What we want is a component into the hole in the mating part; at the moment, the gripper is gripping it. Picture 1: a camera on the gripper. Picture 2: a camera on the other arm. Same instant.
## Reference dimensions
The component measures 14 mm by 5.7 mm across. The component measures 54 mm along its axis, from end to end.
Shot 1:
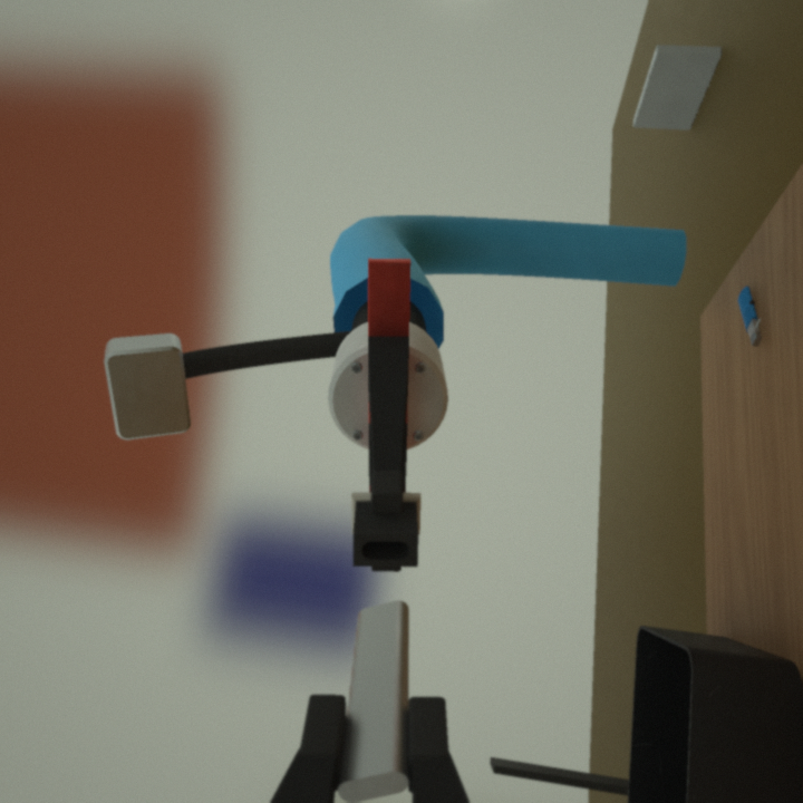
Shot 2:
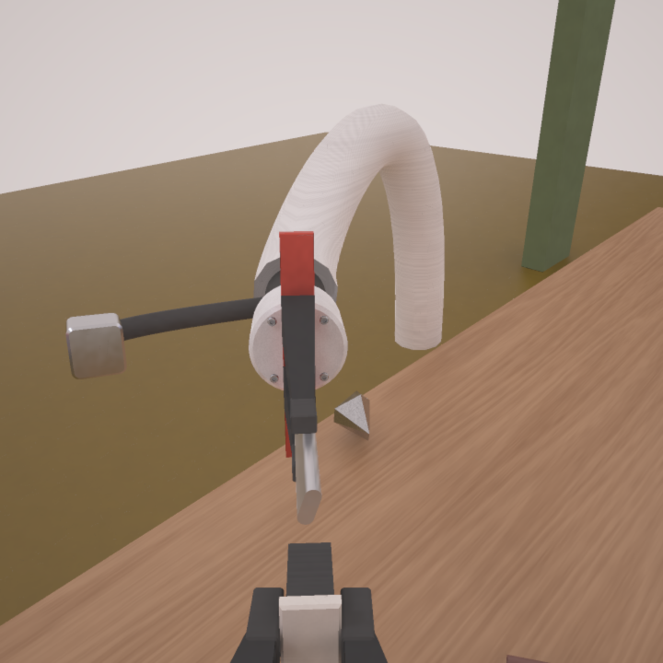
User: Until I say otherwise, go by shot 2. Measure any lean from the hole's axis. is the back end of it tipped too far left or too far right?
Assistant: left

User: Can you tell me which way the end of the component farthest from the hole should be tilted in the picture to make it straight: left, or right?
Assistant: Right

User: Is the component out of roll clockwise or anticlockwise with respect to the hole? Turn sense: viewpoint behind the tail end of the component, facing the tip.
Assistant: anticlockwise

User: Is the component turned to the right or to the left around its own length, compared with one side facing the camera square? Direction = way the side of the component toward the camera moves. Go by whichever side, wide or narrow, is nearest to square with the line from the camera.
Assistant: right

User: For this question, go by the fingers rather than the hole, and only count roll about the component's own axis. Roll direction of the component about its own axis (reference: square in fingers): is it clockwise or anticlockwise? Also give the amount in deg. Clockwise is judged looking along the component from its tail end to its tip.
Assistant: anticlockwise, 18°

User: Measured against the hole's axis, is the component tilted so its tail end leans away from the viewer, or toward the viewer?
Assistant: toward
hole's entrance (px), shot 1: [385, 550]
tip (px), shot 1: [383, 613]
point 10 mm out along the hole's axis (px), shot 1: [385, 570]
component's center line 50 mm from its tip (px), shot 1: [374, 771]
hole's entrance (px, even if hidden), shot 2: [310, 572]
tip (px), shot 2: [309, 507]
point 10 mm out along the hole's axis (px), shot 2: [309, 548]
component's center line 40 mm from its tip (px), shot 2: [305, 443]
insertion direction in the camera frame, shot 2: [0.04, 0.32, -0.95]
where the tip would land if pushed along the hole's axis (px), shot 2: [310, 571]
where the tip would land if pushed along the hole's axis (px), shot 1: [384, 550]
